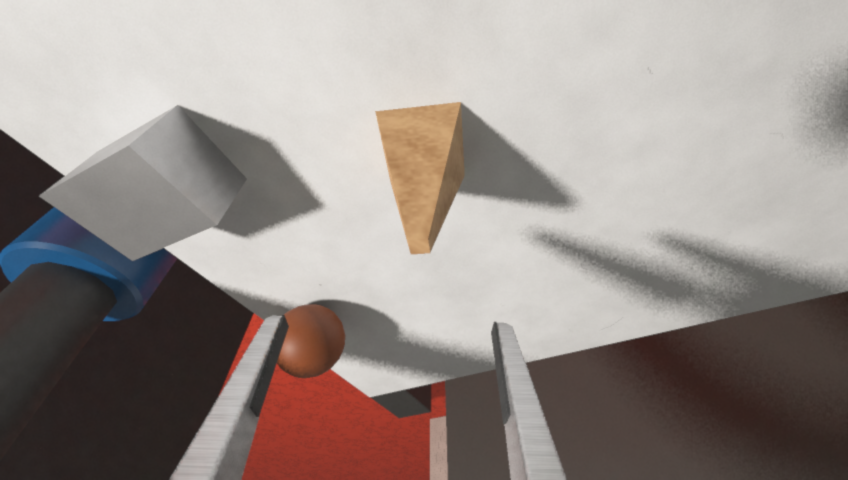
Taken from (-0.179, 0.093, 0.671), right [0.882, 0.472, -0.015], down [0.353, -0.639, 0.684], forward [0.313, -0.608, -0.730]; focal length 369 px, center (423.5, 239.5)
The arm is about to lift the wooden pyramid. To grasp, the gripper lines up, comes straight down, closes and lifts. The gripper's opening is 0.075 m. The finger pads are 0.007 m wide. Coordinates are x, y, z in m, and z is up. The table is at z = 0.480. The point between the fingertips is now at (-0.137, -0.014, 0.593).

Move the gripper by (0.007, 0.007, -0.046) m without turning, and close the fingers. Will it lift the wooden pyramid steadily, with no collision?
Yes

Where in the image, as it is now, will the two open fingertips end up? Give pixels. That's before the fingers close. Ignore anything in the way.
(336, 231) and (502, 236)

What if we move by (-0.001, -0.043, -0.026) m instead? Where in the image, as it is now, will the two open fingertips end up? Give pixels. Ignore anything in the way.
(279, 320) and (433, 324)

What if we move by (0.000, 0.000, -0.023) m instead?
(303, 273) and (485, 279)
